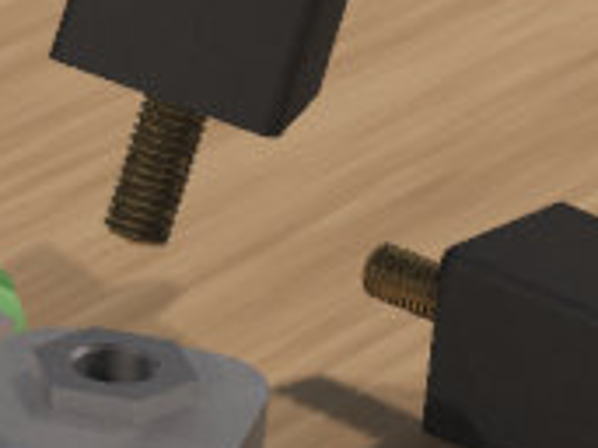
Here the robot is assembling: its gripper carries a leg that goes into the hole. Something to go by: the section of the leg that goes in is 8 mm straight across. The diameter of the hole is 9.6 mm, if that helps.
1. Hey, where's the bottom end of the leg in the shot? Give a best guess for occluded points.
(134, 234)
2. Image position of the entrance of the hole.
(115, 363)
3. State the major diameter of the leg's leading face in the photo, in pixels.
67 px
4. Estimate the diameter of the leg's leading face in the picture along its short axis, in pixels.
20 px
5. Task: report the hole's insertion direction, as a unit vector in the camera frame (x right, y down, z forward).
[-0.04, 0.91, 0.41]
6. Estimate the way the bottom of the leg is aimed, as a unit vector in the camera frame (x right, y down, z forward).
[-0.27, 0.91, 0.32]
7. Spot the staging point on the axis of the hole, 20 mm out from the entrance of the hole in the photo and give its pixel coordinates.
(126, 205)
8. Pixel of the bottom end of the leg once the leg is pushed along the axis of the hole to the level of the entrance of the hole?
(124, 373)
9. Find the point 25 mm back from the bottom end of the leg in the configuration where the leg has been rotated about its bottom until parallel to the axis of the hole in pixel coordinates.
(150, 28)
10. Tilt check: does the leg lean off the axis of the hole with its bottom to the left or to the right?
Left
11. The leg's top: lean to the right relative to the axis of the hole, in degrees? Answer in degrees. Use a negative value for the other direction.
13
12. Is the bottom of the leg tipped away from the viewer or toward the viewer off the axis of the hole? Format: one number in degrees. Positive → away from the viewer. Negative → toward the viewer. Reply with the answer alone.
-6
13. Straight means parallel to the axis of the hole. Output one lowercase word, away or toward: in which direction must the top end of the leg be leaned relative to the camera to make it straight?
toward
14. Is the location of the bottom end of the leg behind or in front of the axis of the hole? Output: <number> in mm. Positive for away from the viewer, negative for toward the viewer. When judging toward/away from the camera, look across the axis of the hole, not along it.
-2.6
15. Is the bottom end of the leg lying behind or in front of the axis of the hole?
In front
